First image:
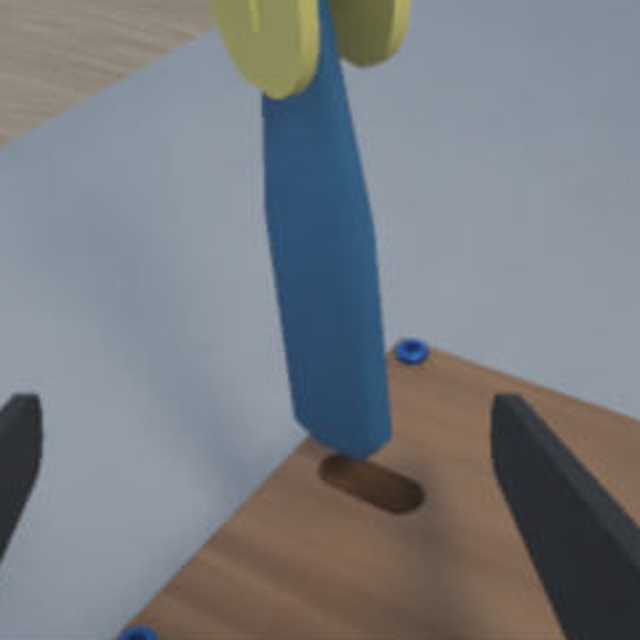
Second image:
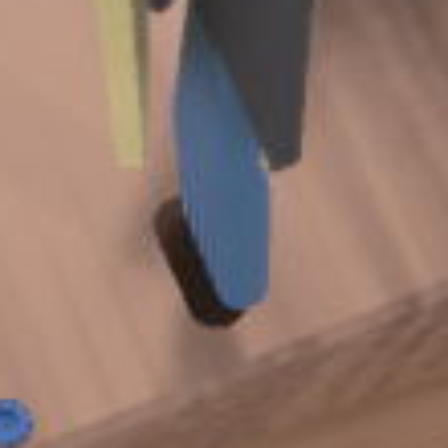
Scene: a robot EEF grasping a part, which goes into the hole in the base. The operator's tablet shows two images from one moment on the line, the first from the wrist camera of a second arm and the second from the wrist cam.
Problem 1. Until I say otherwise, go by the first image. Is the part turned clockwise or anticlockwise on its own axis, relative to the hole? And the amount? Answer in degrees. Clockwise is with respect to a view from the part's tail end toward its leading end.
1 deg clockwise
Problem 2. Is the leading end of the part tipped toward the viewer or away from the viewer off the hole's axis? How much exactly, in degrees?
4 deg toward
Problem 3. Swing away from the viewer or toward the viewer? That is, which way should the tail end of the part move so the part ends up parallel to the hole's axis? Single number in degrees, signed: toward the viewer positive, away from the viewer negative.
4
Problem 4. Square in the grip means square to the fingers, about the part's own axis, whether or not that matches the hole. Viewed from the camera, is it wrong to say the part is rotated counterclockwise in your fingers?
No
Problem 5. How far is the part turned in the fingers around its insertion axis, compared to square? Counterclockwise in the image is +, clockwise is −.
22°
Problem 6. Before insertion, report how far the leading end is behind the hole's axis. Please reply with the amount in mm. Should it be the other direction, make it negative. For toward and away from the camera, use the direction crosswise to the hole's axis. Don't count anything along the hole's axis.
0.1
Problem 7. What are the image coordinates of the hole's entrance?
(370, 482)
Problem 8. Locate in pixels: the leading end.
(344, 444)
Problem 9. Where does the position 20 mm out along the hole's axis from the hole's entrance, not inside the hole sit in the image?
(362, 384)
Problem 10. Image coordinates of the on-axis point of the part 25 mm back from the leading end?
(328, 305)
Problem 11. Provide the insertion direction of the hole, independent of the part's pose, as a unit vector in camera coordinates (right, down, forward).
[0.11, 0.82, 0.56]
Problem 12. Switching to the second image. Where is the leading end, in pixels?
(225, 252)
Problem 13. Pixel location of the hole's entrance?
(200, 261)
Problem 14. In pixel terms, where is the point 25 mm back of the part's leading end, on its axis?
(223, 192)
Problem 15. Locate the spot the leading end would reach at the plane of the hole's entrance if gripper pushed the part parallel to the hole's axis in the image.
(224, 275)
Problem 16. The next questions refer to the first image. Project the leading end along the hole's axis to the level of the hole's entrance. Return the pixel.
(348, 483)
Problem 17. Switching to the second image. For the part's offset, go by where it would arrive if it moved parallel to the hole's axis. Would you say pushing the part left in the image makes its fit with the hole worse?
No
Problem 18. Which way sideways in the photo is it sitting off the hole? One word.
right
